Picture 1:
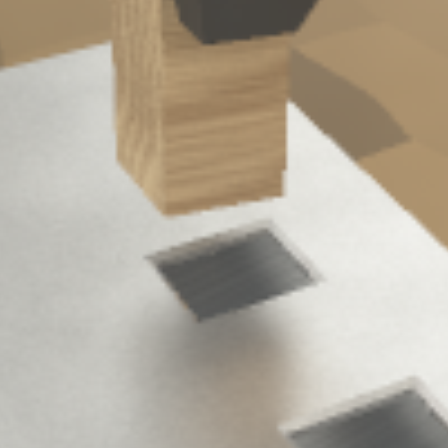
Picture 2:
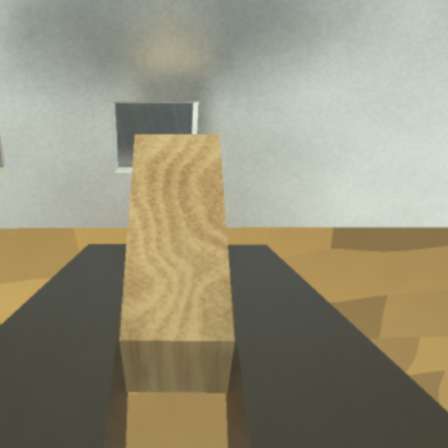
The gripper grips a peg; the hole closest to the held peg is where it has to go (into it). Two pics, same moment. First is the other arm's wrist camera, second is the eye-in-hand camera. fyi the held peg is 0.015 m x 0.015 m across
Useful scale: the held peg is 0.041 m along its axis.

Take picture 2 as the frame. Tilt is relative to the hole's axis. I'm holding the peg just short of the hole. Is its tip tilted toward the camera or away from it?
Toward the camera.
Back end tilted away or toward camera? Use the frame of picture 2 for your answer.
away
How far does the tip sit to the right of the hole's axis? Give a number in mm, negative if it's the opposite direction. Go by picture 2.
+4.3
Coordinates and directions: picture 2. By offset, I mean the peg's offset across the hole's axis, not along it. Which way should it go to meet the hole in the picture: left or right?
Left
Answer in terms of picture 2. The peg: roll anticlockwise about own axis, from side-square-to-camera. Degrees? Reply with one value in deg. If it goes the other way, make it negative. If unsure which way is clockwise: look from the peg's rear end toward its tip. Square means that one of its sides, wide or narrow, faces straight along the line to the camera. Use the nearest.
0
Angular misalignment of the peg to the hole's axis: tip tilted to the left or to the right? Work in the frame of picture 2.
right
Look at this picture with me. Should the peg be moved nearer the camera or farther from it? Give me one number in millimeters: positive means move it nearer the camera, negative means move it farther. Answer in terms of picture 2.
-1.1 mm
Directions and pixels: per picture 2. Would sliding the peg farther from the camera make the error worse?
No
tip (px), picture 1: [199, 178]
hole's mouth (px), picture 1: [234, 267]
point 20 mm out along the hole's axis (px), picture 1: [213, 120]
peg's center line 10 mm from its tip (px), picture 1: [199, 101]
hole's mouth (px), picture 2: [154, 138]
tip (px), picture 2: [177, 165]
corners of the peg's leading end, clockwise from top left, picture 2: [134, 134], [219, 134], [215, 193], [138, 193]
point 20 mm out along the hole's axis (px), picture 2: [154, 201]
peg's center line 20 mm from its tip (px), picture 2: [177, 249]
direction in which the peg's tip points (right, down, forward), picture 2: [0.02, -0.74, 0.67]
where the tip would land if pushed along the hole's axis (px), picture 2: [175, 133]
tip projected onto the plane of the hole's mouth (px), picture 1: [211, 254]
